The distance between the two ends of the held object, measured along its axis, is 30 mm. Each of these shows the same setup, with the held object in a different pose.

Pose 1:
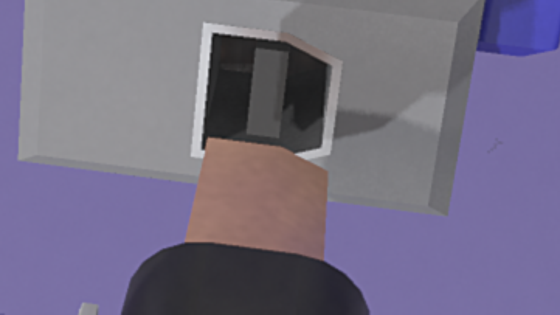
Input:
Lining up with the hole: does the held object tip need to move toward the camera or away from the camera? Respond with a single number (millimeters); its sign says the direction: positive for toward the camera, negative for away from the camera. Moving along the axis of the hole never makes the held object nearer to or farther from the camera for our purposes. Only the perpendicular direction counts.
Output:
2.2
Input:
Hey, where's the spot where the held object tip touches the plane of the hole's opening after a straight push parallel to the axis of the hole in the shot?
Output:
(272, 130)
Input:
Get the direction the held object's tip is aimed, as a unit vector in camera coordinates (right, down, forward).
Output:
[0.09, -0.33, 0.94]

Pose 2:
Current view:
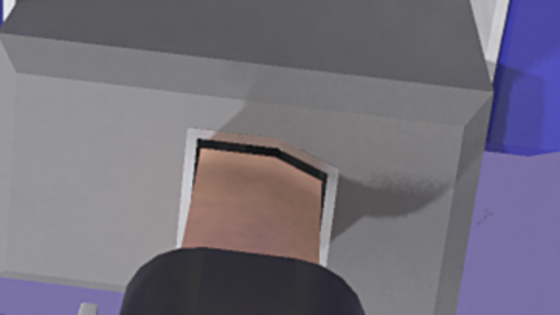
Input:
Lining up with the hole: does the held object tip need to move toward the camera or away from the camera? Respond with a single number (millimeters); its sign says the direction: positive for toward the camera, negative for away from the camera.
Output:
0.0
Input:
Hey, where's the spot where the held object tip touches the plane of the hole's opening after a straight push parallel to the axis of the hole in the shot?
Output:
(256, 210)
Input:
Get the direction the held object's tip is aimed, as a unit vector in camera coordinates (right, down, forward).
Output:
[0.07, -0.29, 0.95]

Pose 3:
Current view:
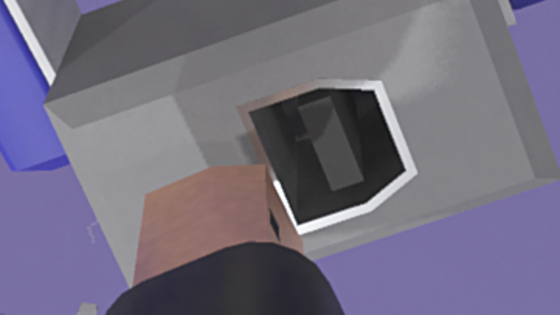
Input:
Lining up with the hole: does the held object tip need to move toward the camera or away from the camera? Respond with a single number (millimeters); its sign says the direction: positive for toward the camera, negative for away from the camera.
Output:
2.1
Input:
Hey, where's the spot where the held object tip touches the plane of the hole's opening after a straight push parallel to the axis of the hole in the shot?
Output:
(233, 176)
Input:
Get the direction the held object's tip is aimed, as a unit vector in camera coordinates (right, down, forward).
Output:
[0.00, -0.26, 0.97]

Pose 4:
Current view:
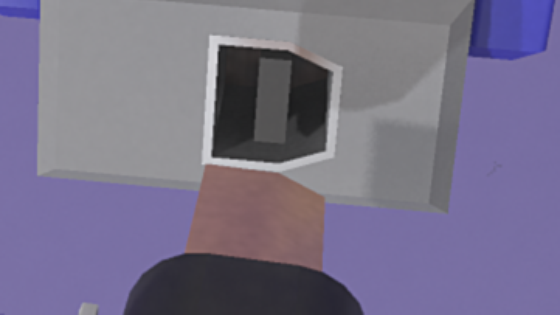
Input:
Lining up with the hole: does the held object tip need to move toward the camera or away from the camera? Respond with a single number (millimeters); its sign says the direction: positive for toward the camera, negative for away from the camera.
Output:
1.8
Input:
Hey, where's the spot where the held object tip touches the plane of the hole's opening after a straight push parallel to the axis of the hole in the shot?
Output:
(270, 129)
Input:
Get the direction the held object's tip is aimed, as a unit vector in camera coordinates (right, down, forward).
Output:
[0.08, -0.25, 0.97]

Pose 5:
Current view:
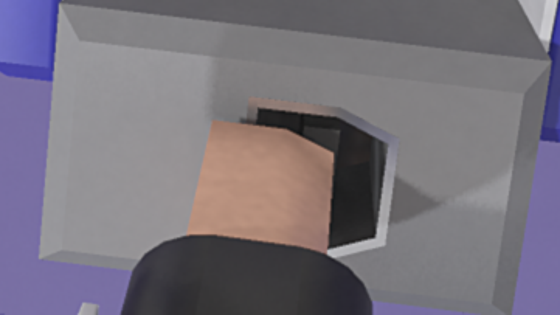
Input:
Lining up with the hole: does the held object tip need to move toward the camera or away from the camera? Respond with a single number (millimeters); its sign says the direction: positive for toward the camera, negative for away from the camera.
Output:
-0.3
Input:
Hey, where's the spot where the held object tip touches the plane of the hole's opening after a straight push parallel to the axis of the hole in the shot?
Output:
(268, 175)
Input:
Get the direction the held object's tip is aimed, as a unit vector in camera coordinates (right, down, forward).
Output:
[0.10, -0.38, 0.92]

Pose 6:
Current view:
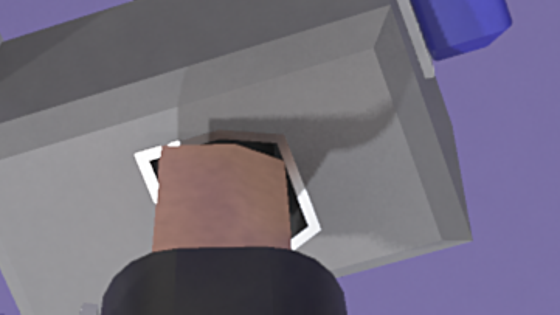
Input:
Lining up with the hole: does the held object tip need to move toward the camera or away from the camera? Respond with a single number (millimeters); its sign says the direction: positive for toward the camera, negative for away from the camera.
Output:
-1.4
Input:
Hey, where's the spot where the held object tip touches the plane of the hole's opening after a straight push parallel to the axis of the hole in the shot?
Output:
(226, 181)
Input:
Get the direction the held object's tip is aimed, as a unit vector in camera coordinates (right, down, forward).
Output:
[-0.02, -0.33, 0.95]

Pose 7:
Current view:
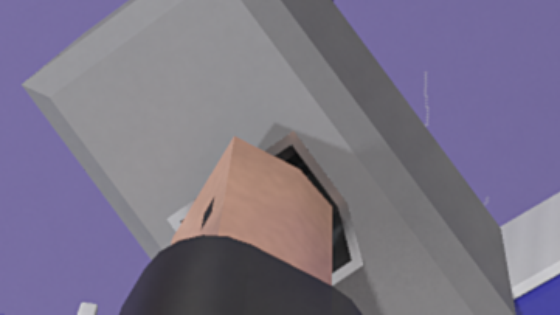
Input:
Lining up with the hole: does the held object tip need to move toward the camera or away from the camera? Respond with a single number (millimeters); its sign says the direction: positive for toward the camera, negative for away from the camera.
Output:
-1.7
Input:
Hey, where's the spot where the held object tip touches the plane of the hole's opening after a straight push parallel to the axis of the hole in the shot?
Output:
(260, 201)
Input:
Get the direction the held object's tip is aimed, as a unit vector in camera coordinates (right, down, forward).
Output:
[0.07, -0.29, 0.95]

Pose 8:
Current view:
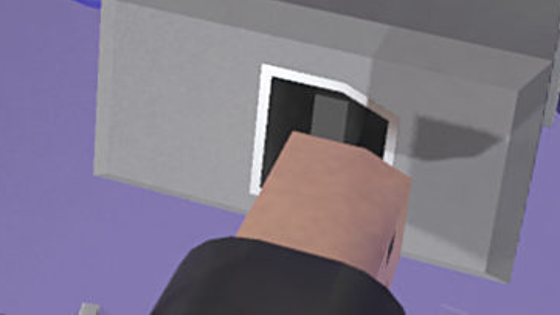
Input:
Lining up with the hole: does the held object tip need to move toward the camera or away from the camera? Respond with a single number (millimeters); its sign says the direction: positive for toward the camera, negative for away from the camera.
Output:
-2.2
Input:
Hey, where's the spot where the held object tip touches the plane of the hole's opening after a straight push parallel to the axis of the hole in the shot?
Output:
(373, 139)
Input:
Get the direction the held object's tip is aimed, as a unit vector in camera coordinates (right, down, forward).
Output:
[0.31, -0.34, 0.89]
